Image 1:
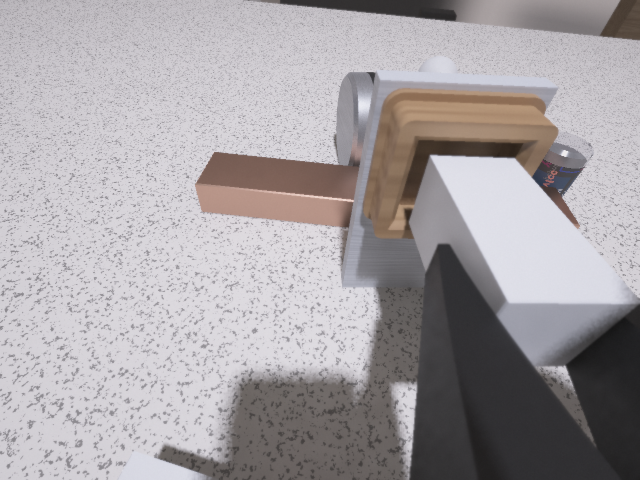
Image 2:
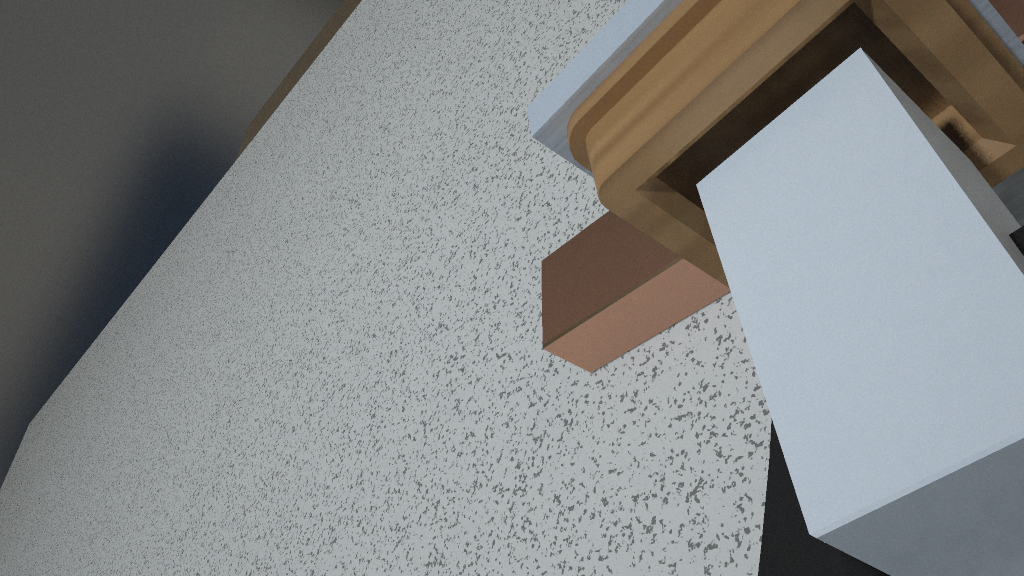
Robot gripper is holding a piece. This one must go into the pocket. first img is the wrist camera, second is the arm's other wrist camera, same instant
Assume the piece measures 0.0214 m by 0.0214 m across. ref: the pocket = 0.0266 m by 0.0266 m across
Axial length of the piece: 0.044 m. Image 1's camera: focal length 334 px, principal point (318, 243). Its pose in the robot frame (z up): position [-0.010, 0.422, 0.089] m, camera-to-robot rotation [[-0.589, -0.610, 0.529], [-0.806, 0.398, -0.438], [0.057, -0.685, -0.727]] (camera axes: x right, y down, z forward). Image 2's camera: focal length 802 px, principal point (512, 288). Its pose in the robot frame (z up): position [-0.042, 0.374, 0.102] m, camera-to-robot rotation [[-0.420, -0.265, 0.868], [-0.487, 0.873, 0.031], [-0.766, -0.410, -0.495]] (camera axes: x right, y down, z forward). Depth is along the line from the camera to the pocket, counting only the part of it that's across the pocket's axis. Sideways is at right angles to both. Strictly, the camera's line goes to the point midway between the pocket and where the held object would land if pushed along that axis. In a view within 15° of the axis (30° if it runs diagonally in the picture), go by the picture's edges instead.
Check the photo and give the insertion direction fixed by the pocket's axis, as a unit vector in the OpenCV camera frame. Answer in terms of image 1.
[-0.04, -0.73, 0.68]

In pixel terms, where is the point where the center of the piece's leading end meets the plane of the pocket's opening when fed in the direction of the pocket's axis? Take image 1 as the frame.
(456, 190)

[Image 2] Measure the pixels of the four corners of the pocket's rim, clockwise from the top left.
(659, 187), (861, 11), (991, 148), (797, 284)

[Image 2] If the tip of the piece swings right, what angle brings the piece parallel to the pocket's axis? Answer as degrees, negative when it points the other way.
-1

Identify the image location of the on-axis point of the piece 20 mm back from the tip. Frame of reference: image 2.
(898, 295)

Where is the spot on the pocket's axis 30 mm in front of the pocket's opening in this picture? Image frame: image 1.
(501, 279)

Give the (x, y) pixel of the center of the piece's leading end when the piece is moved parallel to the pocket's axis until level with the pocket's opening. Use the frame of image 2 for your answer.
(828, 166)

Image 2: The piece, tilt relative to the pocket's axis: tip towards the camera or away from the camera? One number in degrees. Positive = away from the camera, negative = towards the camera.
3

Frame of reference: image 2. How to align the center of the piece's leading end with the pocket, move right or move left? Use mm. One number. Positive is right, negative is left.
-0.4

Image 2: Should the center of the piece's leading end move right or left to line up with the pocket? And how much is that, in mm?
0.4 mm left

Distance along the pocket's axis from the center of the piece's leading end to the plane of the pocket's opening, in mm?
0.8 mm

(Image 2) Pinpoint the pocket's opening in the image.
(825, 168)

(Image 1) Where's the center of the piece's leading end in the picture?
(457, 192)

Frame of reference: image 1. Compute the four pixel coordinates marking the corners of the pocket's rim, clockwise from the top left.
(420, 144), (527, 147), (482, 226), (395, 224)

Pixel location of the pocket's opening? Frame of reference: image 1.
(455, 190)

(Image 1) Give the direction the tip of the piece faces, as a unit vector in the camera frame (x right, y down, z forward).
[-0.03, -0.69, 0.72]

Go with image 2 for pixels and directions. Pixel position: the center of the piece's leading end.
(831, 170)

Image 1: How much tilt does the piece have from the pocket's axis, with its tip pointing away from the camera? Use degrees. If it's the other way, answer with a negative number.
3
